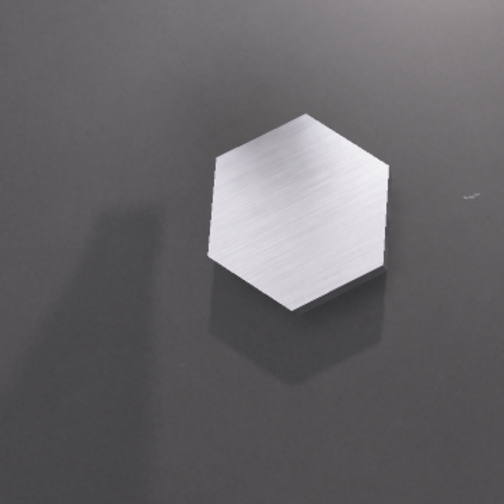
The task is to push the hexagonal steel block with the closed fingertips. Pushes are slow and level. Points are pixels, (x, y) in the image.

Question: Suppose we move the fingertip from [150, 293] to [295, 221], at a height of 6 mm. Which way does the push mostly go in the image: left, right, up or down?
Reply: right

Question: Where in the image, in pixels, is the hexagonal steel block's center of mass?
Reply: [303, 215]

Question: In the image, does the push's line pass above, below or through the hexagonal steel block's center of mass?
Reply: Through it

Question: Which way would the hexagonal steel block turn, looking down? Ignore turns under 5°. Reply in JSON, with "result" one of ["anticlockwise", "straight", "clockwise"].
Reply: {"result": "straight"}
